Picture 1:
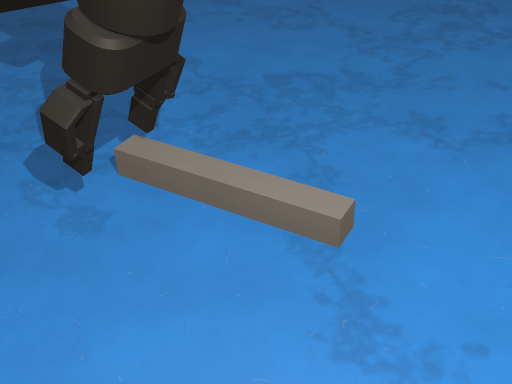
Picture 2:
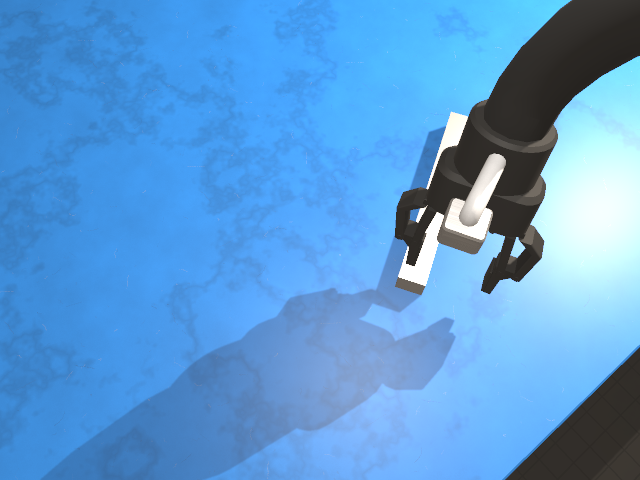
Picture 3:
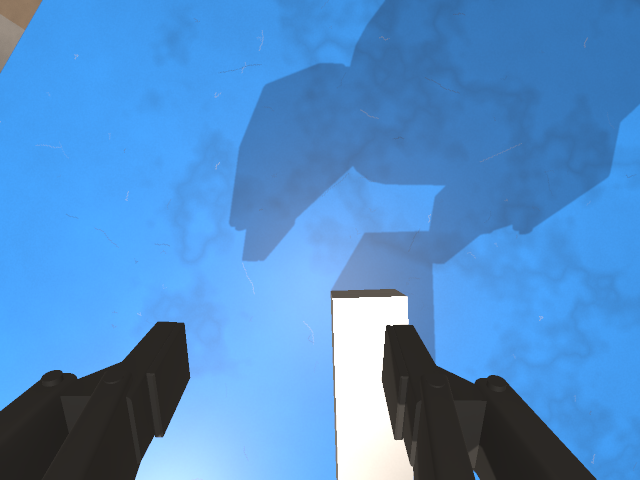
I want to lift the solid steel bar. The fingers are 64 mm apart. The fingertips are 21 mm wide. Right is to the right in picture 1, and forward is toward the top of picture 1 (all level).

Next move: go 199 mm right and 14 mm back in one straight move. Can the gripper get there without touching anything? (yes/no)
yes
